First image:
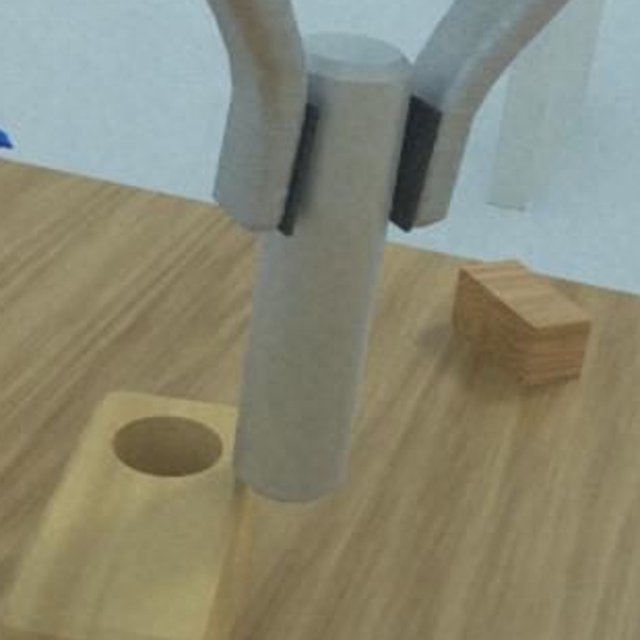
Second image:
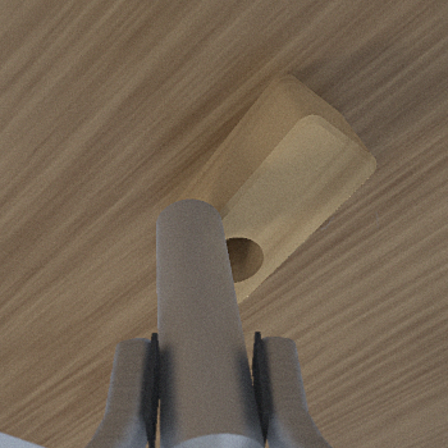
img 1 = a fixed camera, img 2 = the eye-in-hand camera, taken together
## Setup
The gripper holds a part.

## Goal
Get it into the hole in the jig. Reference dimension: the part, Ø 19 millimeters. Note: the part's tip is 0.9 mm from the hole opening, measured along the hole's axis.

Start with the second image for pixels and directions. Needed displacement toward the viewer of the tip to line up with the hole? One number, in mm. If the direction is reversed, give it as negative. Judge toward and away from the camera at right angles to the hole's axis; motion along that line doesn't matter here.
-19.5
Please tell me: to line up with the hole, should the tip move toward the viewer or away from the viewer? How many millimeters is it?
19.5 mm away
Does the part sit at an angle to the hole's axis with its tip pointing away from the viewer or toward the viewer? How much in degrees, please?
1° away
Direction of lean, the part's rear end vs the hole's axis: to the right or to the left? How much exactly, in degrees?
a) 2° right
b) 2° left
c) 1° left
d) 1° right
b
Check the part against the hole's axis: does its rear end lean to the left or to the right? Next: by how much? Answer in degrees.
2° left
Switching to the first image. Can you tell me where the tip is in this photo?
(286, 477)
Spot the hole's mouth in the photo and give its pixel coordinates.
(167, 445)
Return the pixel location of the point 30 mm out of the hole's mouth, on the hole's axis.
(175, 291)
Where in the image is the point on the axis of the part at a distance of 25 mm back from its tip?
(305, 346)
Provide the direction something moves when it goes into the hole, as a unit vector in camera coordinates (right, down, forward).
[-0.05, 0.87, 0.49]
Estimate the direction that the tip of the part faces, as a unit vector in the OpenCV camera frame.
[-0.09, 0.87, 0.48]
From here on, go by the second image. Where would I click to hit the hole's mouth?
(233, 261)
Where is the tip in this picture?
(188, 222)
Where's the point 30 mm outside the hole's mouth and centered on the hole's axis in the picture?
(252, 334)
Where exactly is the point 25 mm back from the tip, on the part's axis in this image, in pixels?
(195, 282)
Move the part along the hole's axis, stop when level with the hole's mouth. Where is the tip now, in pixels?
(188, 220)
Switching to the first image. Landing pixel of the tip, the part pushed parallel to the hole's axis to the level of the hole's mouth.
(286, 481)
